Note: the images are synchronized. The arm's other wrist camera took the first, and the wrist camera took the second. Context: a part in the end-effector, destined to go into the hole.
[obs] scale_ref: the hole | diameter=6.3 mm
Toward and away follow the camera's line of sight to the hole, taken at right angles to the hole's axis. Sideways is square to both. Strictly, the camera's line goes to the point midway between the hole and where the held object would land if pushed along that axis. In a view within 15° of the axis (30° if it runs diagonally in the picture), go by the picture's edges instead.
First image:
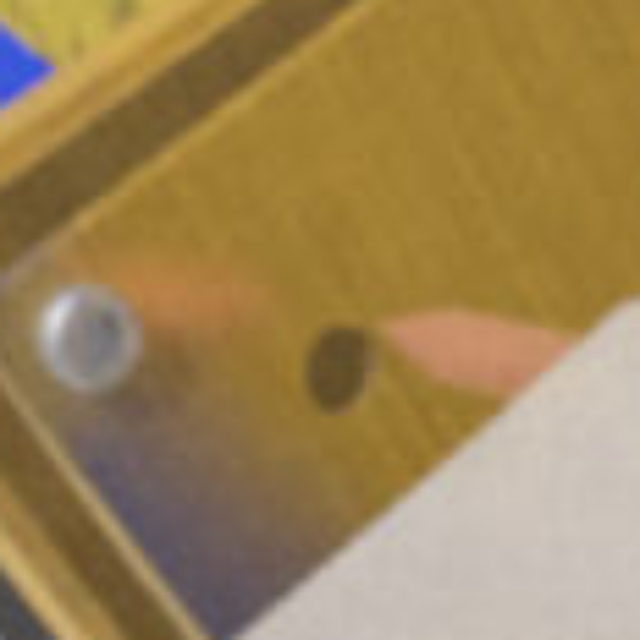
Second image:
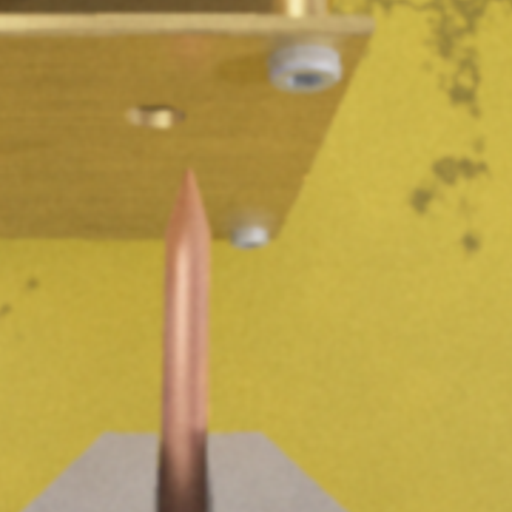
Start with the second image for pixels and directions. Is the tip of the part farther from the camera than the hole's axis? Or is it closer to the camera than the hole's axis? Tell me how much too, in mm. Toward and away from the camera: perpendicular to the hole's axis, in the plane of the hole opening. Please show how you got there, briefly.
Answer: The second image: tip at (188,170), hole at (155,116)
The first image: tip at (384,327), hole at (344,371)
Let g be the gap along the axis, d the offset away from the second image's camera, and s the offset to the right in the second image
s ≈ 3.4 mm
In the second image it looks 5.5 mm out along the axis: 0.93 g + 0.36 d - 0.01 s = 5.5
In the first image it looks -3.3 mm across the axis (down is positive): -0.74 d - 0.67 s = -3.3
Solving: g = 5.4 mm, d = 1.4 mm
=> 1.4 mm farther

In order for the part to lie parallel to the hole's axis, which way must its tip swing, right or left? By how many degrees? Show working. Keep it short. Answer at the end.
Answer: Tip at (188,170)
30 mm back along its center line: (183,467)
If it were straight, that would be at (188,467)
The difference has a component of 5.3 px left
At about 10.59 px/mm, that's 5.3 / 10.59 = 0.5 mm
Its tail end leans asin(0.5 / 30) = 1° that way, so its tip points right
=> 1° left

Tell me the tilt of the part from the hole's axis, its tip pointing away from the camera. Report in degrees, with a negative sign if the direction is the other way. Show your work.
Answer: If it were straight, the part would be seen about 73° from end-on
It's seen about 68° from end-on
Its tail end leans 73 - 68 = 5° closer to the camera, so its tip points farther from the camera
=> +5

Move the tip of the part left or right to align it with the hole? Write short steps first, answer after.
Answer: Tip at (188,170), hole at (155,116)
Gap along the axis ≈ 5.5 mm
Pushed straight in, it lands at (188,120)
Its miss has a component of 32.9 px right
Scale that way ≈ 9.59 px/mm
Offset = 32.9 / 9.59 = 3.4 mm
=> left
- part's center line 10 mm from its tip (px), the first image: (483,353)
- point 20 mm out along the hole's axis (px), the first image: (556,410)
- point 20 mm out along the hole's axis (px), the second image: (153,309)
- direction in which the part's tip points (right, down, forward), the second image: [0.02, -0.91, 0.42]
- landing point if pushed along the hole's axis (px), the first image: (332,319)

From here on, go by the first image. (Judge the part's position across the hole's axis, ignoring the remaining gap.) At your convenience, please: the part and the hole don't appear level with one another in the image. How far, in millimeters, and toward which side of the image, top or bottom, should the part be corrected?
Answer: Toward the bottom, 3.3 mm

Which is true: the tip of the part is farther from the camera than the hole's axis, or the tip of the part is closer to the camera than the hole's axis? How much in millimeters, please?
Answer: 1.6 mm closer

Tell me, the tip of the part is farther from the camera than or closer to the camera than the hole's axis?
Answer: closer
